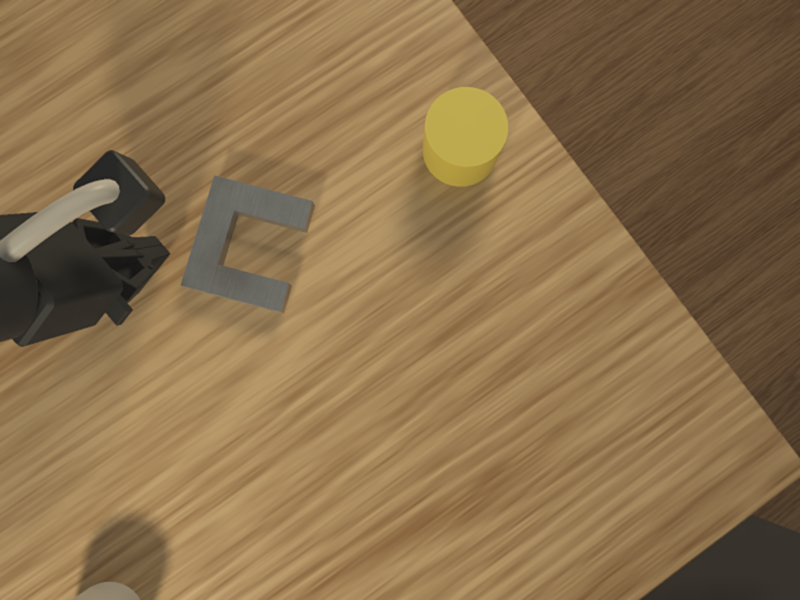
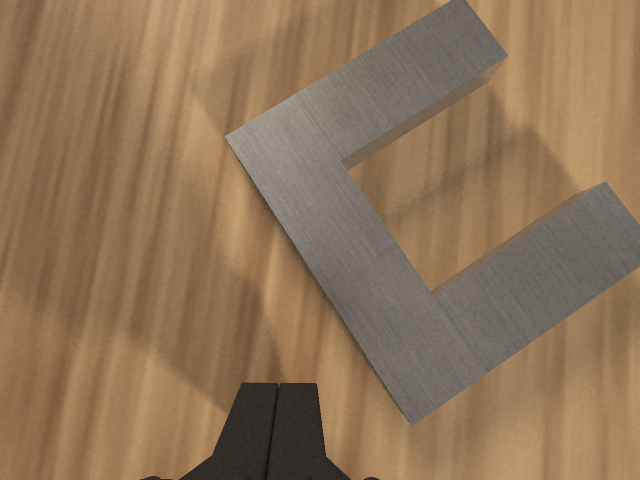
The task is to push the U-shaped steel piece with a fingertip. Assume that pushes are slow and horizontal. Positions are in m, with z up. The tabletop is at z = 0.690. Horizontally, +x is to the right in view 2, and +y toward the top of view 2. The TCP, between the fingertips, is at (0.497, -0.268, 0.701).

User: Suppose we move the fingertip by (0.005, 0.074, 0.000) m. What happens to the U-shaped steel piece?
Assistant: It slides, and turns clockwise by about 20° (seen from above).

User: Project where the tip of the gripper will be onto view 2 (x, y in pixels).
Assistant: (301, 152)

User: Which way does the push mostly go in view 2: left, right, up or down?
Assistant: up

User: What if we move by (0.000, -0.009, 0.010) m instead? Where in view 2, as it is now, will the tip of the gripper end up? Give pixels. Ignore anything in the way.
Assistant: (275, 470)
